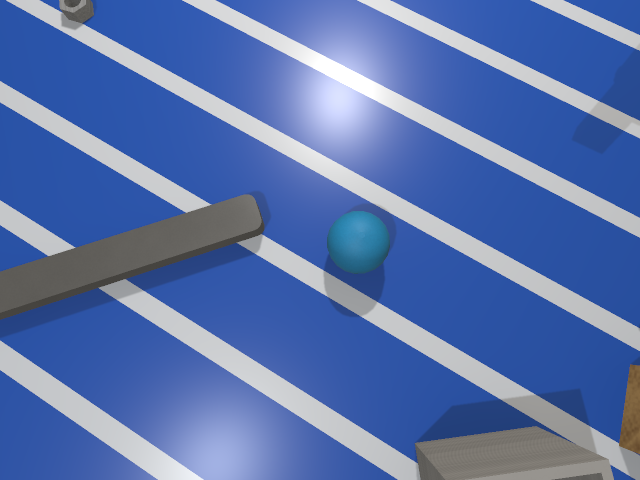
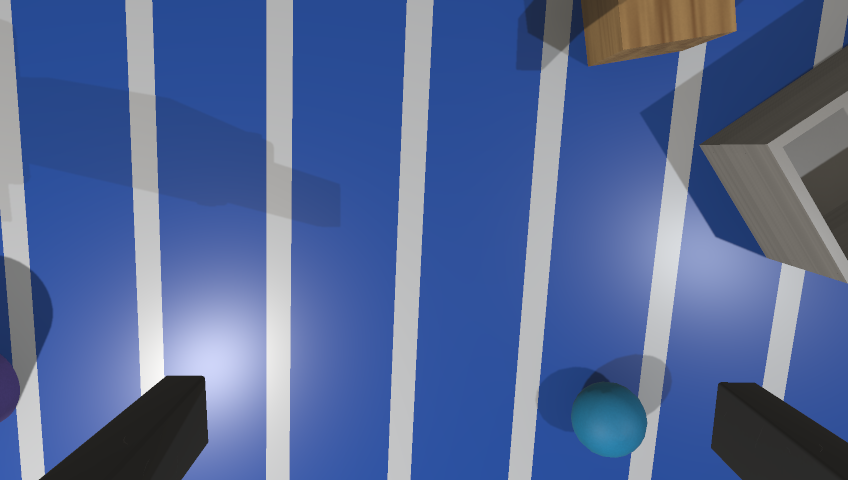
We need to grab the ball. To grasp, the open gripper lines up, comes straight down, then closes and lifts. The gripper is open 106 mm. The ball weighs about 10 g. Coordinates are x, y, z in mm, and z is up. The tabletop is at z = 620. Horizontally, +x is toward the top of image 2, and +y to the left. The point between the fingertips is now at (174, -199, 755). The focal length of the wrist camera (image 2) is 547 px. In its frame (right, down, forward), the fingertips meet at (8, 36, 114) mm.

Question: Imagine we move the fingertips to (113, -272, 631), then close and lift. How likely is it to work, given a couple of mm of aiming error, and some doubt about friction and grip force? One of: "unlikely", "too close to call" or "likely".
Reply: likely
